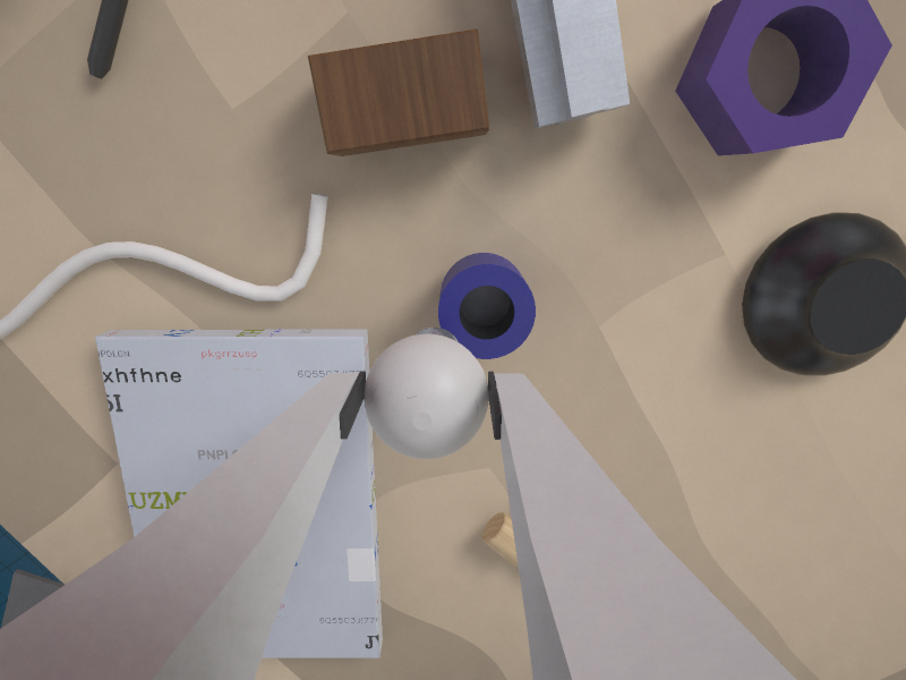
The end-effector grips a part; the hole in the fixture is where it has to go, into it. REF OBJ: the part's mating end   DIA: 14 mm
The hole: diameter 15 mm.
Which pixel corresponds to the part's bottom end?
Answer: [434, 352]
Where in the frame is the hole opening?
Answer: [486, 312]
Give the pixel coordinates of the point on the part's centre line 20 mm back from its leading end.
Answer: [429, 379]
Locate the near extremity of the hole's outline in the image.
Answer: [486, 285]
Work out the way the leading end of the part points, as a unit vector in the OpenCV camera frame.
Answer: [0.01, -0.28, 0.96]
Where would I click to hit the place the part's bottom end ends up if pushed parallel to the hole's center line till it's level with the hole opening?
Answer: [436, 339]
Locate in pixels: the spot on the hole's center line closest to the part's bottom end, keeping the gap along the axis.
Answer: [489, 323]
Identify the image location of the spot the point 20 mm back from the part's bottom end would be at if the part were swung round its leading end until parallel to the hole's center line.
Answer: [430, 380]
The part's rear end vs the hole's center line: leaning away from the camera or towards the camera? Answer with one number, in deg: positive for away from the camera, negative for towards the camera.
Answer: -1
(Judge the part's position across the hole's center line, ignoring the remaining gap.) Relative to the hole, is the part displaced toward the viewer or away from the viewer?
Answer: Away from the viewer
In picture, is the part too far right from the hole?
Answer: No
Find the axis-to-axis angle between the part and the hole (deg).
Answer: 1
